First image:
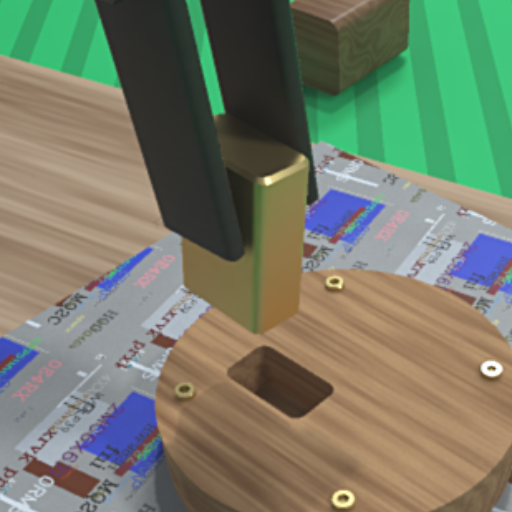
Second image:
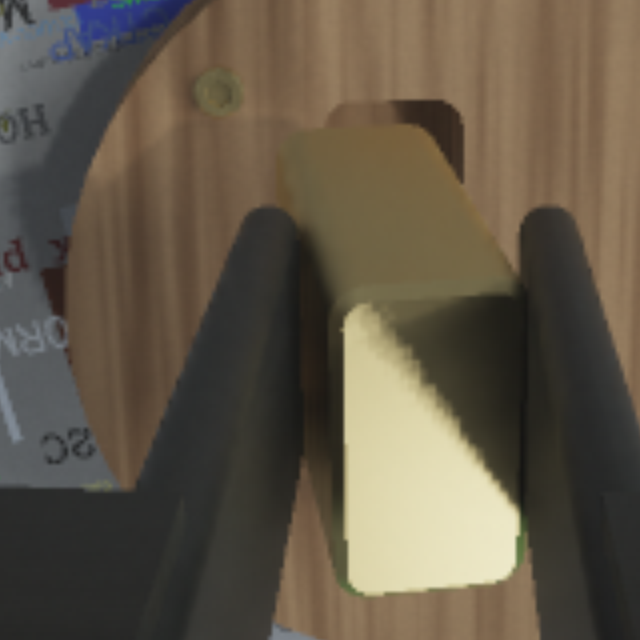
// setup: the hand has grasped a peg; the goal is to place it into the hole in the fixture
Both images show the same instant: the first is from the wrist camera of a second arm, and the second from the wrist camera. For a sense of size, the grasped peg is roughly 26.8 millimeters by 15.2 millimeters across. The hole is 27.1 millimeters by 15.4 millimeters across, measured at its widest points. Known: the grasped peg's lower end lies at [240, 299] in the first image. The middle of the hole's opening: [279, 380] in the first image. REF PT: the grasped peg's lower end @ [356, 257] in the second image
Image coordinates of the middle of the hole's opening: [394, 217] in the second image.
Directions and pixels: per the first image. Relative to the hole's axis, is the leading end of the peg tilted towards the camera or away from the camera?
towards
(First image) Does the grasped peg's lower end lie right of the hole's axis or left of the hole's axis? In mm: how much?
left, 7.1 mm
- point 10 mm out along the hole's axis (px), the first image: [276, 351]
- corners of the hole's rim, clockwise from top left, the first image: [222, 372], [264, 342], [338, 388], [296, 422]
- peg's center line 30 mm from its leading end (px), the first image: [242, 184]
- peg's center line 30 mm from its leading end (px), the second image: [411, 396]
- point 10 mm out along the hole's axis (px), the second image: [399, 246]
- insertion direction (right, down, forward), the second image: [-0.09, -0.20, 0.98]
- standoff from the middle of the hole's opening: 27.3 mm
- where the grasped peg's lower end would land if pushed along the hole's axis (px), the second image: [348, 177]
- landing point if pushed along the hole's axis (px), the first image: [252, 382]
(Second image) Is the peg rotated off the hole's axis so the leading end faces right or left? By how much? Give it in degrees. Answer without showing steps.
left, 6°
